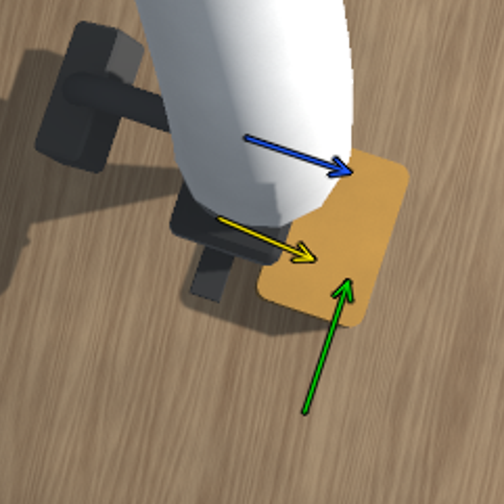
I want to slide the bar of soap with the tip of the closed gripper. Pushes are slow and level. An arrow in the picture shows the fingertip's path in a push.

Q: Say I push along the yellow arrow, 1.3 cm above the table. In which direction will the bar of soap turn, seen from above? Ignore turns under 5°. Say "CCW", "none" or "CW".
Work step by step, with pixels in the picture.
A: The push goes from (219, 218) to (312, 259).
In the picture, it goes mostly right.
The center of mass is at (331, 233).
The push's line passes below the center of mass.
Pushing right, below the center of mass, turns it counterclockwise.
Answer: CCW
